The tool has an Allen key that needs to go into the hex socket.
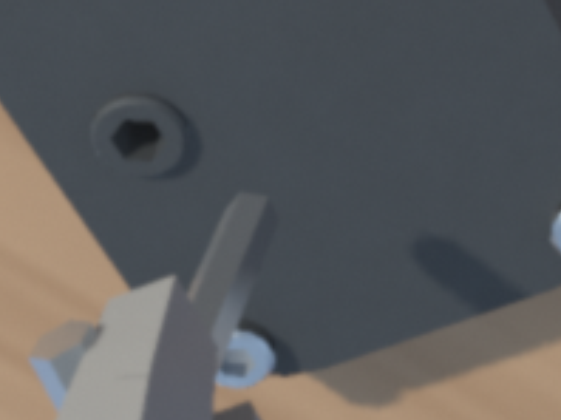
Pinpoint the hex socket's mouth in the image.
(138, 140)

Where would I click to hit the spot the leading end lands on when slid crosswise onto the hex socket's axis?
(119, 219)

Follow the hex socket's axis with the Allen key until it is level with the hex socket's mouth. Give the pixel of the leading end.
(266, 134)

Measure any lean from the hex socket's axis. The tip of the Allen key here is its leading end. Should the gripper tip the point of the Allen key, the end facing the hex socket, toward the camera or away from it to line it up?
Toward the camera

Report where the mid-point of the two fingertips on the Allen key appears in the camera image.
(205, 378)

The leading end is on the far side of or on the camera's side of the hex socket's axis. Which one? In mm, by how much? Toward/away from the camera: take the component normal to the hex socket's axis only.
Camera's side, 3 mm

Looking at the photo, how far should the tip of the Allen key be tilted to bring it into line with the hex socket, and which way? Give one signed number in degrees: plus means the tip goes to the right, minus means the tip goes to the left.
-8°

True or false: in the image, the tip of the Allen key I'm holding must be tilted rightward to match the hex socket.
False

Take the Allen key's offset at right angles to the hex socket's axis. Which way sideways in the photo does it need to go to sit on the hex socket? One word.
left

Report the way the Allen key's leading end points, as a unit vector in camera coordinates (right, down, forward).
[0.13, -0.37, 0.92]

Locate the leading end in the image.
(253, 213)

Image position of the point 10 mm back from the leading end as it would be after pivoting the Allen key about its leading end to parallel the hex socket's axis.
(239, 299)
